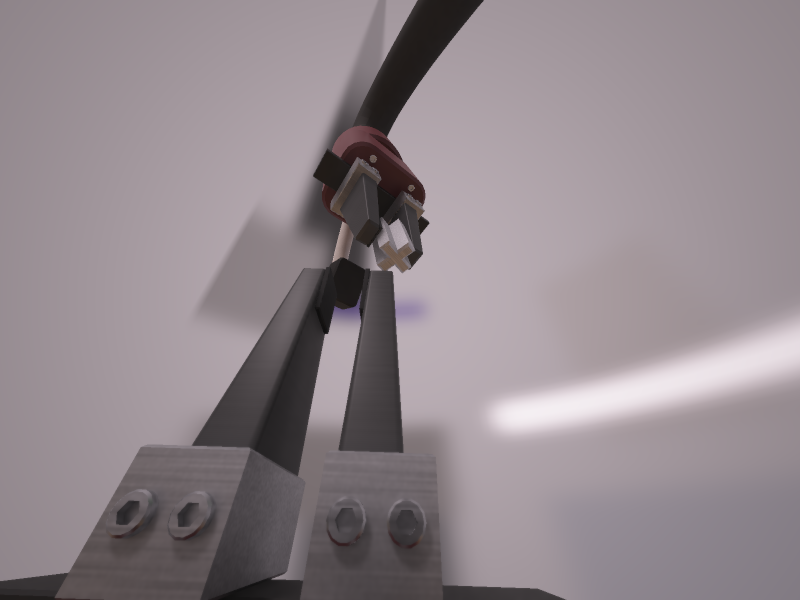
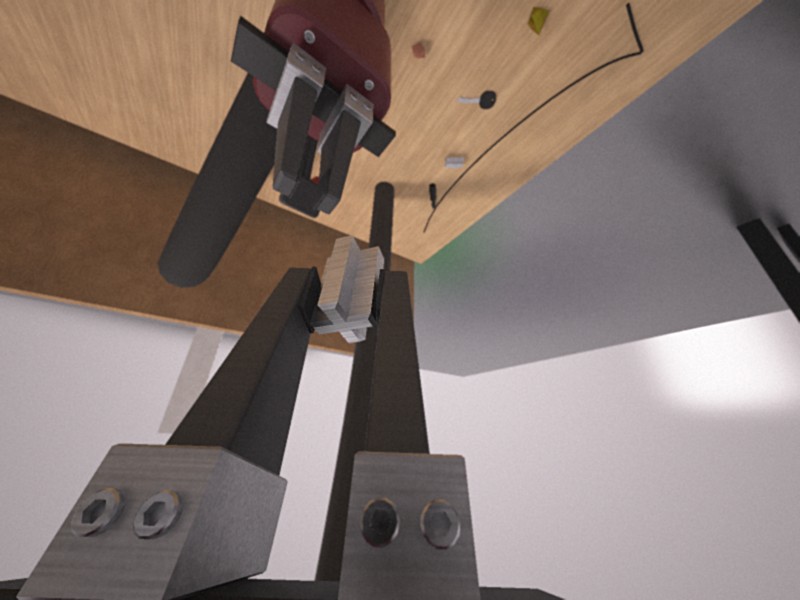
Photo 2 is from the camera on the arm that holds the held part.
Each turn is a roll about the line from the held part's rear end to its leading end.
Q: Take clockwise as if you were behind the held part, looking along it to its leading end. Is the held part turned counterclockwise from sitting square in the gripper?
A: Yes
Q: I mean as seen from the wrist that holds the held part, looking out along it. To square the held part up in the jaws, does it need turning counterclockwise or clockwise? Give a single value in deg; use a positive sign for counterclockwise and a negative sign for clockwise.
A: -18
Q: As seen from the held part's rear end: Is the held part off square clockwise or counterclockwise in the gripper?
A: Counterclockwise
